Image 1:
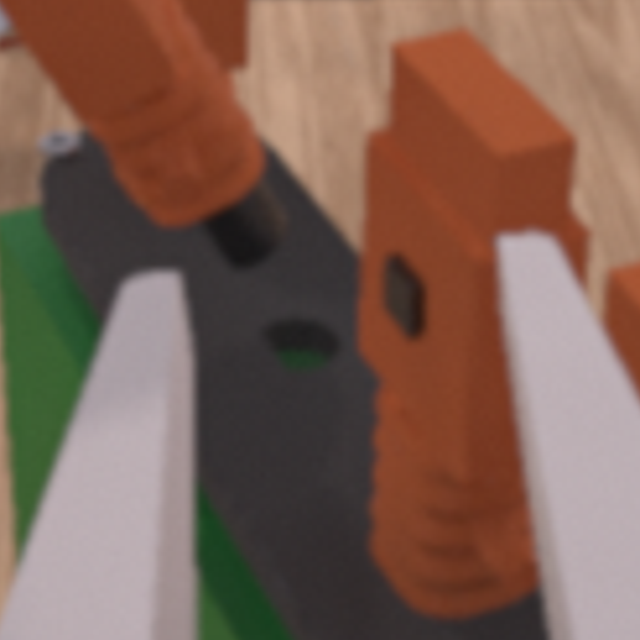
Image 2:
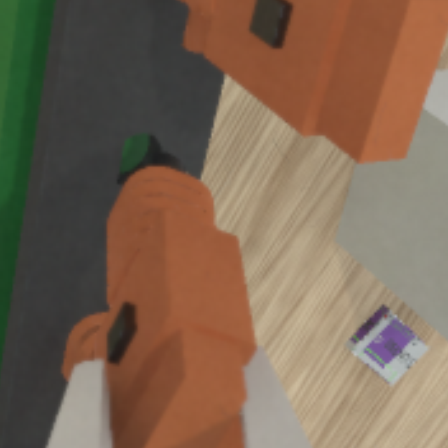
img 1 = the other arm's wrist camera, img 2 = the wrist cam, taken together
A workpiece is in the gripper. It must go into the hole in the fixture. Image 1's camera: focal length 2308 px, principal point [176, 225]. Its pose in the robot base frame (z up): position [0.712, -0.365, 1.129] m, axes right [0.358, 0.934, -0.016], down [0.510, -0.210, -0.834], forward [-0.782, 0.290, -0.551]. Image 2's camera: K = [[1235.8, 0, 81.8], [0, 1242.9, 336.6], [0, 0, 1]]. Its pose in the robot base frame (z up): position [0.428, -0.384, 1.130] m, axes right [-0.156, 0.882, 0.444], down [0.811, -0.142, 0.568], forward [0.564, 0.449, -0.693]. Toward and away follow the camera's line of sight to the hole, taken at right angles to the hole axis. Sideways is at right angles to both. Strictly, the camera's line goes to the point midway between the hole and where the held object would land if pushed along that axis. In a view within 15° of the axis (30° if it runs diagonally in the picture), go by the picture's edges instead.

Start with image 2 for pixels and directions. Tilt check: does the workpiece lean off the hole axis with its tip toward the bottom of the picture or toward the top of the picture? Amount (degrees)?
18° up

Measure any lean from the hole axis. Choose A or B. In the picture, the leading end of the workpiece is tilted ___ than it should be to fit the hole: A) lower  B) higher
B

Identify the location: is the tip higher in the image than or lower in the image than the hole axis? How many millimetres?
0.4 mm higher

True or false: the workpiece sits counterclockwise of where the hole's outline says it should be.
False.

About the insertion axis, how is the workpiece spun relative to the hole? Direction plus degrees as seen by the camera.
CW 13°

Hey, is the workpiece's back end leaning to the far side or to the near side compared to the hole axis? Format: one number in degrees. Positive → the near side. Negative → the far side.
21

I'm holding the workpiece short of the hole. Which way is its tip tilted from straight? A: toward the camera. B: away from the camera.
B

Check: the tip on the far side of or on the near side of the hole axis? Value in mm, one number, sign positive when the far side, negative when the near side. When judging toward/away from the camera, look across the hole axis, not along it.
-5.8

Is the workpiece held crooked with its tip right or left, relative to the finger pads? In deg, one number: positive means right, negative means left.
0
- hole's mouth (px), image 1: [296, 344]
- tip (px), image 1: [249, 238]
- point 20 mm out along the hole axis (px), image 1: [299, 193]
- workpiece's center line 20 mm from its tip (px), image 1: [169, 117]
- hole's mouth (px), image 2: [136, 160]
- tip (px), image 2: [156, 177]
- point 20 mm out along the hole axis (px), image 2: [196, 221]
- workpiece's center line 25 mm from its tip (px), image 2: [162, 262]
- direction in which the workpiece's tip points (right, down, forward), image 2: [0.02, -0.58, 0.82]
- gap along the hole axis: 12.7 mm
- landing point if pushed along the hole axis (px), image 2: [119, 140]
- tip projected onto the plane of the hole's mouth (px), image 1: [249, 332]

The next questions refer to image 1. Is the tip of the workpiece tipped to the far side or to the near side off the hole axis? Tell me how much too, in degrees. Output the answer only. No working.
12° to the far side

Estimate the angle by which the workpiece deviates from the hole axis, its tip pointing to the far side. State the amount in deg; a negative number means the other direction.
12
